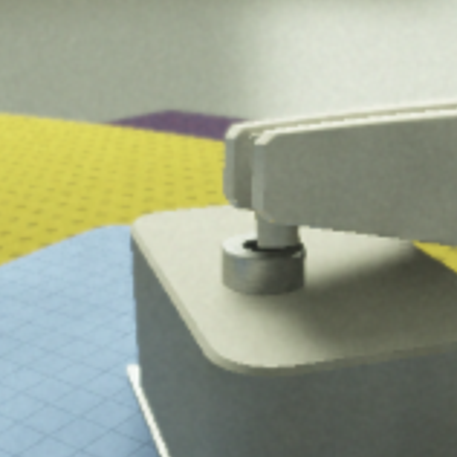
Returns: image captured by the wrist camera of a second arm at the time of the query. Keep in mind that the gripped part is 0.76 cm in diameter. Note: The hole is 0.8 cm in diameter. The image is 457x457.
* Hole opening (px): [263, 244]
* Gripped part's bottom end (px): [278, 244]
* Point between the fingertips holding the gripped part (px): [242, 171]
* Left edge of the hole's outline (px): [241, 244]
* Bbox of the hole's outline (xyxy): [241, 238, 285, 252]
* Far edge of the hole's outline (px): [263, 238]
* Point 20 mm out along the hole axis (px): [264, 134]
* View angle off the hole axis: 71°
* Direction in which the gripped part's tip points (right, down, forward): [0.08, 0.95, 0.30]
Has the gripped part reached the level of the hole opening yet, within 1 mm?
Yes
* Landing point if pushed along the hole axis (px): [278, 248]
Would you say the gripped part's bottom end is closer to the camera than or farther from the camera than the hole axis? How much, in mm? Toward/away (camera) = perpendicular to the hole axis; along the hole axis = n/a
Closer, 2.1 mm
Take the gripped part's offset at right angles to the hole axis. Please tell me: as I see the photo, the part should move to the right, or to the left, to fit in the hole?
To the left
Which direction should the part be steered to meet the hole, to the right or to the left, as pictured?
It should be steered to the left.
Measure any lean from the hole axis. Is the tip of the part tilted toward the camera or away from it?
toward
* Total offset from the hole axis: 3.4 mm
